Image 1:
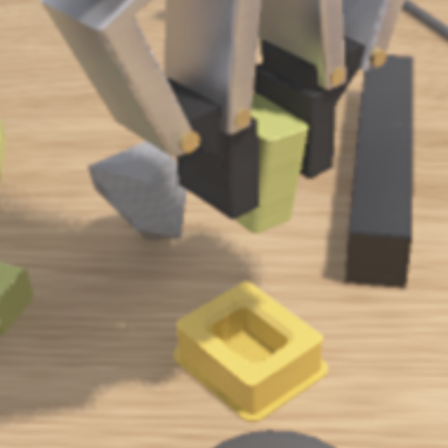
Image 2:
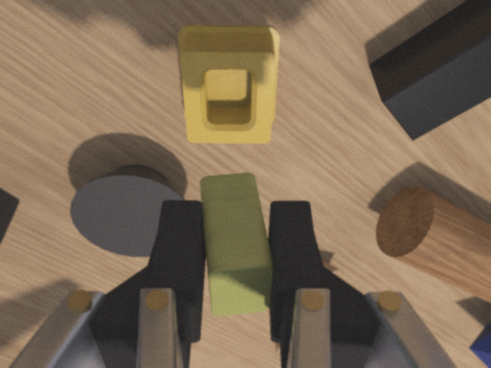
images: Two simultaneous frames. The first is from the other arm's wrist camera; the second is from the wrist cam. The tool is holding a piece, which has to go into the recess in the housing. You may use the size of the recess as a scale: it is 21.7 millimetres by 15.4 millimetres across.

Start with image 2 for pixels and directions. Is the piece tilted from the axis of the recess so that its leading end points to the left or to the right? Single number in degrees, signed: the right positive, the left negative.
-7
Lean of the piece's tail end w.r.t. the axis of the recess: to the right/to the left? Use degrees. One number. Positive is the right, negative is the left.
7
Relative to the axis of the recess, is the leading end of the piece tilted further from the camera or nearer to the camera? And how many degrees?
nearer, 3 deg
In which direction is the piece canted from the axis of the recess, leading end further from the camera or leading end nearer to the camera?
nearer
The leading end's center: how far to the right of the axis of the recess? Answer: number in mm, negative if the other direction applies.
0.8
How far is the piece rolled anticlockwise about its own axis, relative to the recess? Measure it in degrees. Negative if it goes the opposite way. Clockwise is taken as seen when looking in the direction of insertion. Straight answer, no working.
0
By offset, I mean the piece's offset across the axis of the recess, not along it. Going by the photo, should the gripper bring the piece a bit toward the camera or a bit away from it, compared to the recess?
A bit toward the camera, 0.7 mm.
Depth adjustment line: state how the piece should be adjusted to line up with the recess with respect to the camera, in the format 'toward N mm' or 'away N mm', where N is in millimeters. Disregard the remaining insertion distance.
toward 0.7 mm
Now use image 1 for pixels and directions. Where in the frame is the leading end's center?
[248, 208]
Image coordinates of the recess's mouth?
[248, 330]
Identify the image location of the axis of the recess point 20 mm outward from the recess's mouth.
[247, 279]
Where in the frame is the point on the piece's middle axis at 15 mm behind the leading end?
[255, 160]
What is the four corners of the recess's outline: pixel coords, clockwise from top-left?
[205, 324], [244, 300], [292, 337], [253, 362]
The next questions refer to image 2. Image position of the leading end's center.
[228, 199]
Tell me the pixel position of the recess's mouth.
[228, 101]
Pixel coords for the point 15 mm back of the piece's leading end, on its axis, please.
[234, 245]
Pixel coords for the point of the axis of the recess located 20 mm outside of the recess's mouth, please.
[227, 139]
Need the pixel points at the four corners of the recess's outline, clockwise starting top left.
[203, 72], [252, 72], [251, 127], [206, 127]
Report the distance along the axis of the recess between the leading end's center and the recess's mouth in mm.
45.1 mm
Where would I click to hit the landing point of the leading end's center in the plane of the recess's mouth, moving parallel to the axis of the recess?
[230, 103]
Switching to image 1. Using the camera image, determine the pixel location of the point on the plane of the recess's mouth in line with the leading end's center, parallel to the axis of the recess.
[252, 330]
